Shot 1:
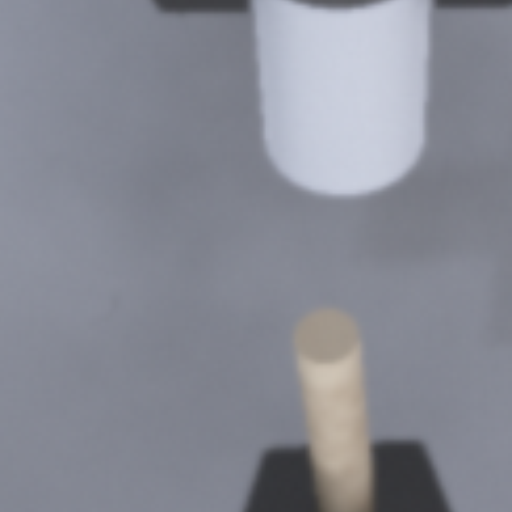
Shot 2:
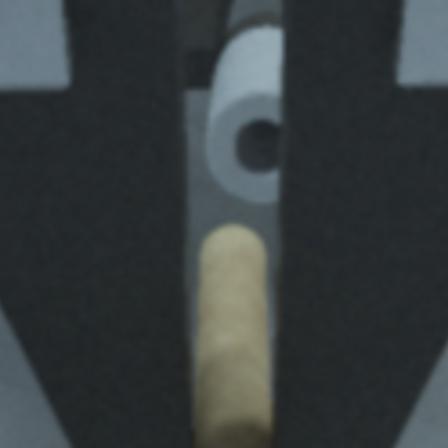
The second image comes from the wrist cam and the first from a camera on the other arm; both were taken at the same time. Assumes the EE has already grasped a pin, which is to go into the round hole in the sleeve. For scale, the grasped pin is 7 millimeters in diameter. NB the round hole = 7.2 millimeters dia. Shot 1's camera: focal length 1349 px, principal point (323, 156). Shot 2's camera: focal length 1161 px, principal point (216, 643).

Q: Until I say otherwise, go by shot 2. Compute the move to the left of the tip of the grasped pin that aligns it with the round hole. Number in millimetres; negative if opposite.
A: -2.3
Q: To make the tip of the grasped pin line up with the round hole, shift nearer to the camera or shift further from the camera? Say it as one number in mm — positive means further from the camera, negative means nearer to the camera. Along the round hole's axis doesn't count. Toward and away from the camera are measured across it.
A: 1.0
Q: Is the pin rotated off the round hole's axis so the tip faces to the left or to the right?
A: Left
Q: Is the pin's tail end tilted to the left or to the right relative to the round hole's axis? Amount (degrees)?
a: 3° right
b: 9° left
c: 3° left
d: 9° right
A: a
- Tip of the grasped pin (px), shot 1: (326, 336)
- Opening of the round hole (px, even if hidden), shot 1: (344, 136)
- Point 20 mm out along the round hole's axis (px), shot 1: (346, 271)
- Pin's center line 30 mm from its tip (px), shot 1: (343, 473)
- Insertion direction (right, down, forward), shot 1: [-0.02, -0.67, -0.74]
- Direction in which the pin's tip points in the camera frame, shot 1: [-0.07, -0.66, -0.75]
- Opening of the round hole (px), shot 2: (261, 149)
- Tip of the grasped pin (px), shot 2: (232, 255)
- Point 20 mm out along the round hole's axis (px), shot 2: (256, 224)
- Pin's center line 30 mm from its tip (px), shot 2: (232, 421)
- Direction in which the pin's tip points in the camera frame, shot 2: [0.01, -0.73, 0.68]
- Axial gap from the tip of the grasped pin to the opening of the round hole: 29.7 mm
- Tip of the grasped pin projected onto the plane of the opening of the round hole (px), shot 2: (244, 139)
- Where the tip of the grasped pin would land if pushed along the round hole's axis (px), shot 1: (319, 147)
